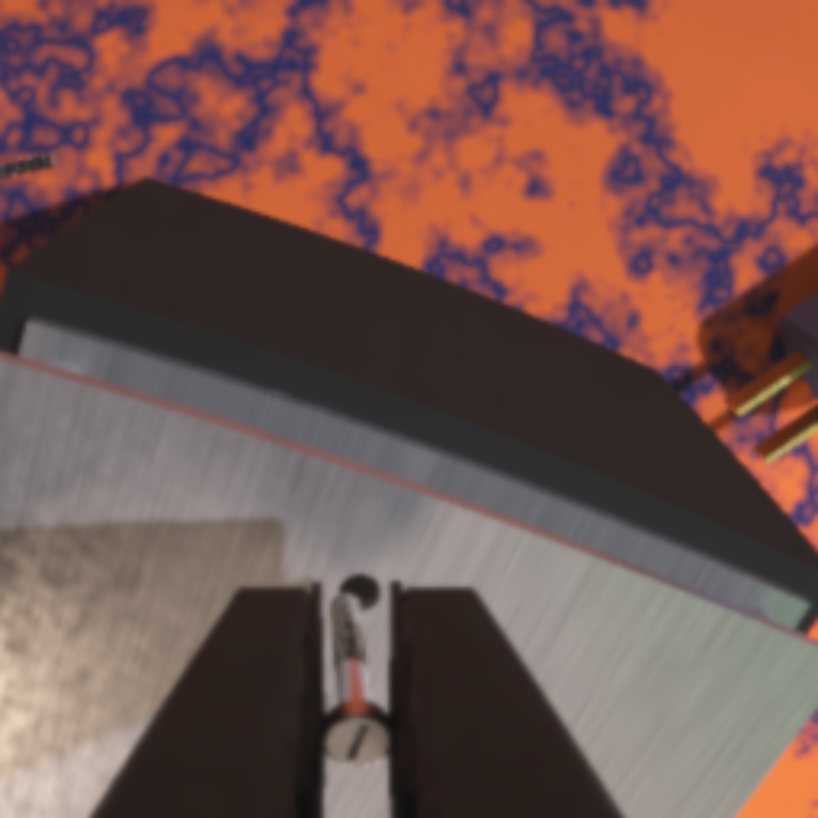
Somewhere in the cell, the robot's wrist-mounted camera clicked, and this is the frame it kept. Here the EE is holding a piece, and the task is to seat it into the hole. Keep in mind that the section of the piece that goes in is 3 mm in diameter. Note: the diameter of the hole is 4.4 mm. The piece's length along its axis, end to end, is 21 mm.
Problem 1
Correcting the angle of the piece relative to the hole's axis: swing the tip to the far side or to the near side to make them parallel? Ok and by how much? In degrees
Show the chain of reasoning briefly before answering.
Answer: If it were straight, the piece would be seen about 31° from end-on
It's seen about 33° from end-on
Its rear end leans 33 - 31 = 2° to the far side, so its tip points to the near side
So: Far side, 2°
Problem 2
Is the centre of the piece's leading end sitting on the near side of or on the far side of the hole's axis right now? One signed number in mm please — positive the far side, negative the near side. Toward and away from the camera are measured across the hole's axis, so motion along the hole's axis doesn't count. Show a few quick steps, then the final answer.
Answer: Tip at (344, 605), hole at (359, 592)
Gap along the axis ≈ 4.7 mm
Pushed straight in, it lands at (344, 582)
Its miss has a component of 11.5 px to the near side
Scale that way ≈ 8.49 px/mm
Offset = 11.5 / 8.49 = 1.4 mm
So: -1.4
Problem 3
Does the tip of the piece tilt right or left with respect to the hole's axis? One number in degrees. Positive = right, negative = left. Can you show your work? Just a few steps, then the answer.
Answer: Tip at (344, 605)
20 mm back along its center line: (357, 738)
If it were straight, that would be at (348, 731)
The difference has a component of 8.0 px right
At about 12.27 px/mm, that's 8.0 / 12.27 = 0.7 mm
Its rear end leans asin(0.7 / 20) = 2° that way, so its tip points left
So: -2
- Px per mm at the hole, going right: 9.8
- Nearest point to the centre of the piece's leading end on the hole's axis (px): (360, 616)
